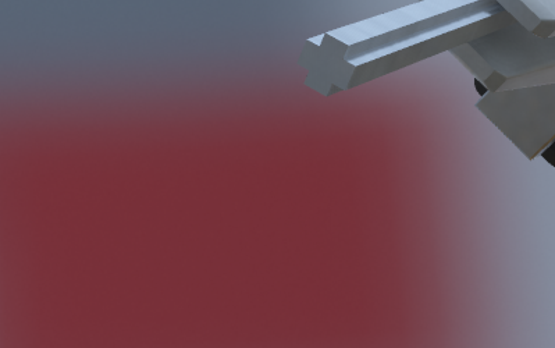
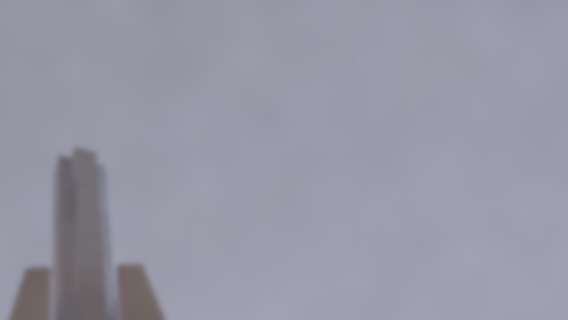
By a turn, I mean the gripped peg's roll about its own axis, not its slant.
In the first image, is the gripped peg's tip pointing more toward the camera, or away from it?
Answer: toward
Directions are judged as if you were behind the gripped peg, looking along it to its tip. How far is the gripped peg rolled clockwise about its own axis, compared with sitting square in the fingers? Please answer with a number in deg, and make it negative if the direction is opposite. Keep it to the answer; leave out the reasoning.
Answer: 17
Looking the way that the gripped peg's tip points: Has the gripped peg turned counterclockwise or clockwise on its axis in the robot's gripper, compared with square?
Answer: clockwise
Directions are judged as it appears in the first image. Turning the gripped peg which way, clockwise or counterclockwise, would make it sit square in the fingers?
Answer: clockwise
